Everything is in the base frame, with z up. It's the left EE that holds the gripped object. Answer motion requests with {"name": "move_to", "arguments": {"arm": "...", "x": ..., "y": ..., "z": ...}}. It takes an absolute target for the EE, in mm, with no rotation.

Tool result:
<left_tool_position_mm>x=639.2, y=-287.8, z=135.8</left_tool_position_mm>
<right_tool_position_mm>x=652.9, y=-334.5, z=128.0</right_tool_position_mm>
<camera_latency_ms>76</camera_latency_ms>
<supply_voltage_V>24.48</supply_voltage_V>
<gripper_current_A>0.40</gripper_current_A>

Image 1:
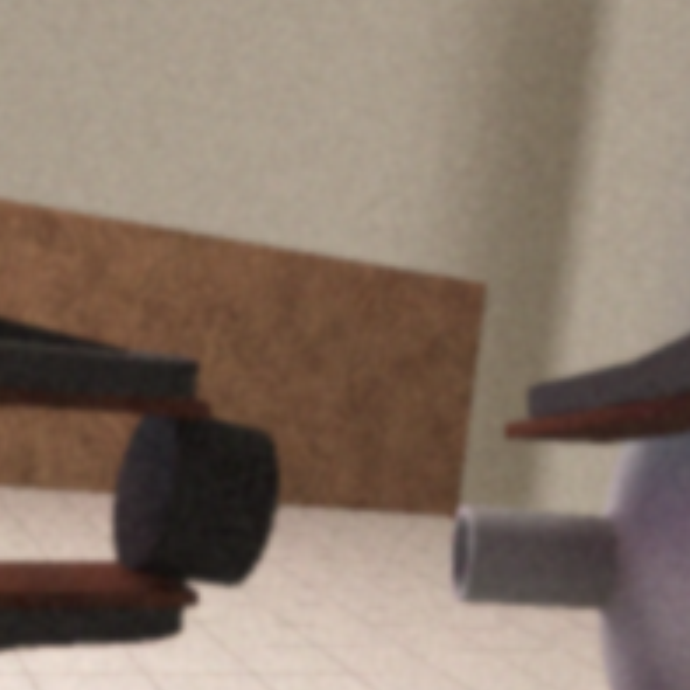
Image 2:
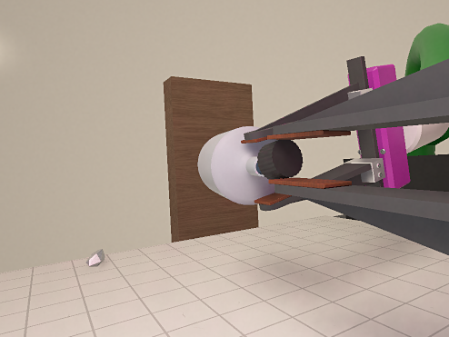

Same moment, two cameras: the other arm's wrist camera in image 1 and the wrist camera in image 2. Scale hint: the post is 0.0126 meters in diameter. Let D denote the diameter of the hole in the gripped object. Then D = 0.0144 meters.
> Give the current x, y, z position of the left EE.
x=639.2, y=-287.8, z=135.8
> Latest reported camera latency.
76 ms
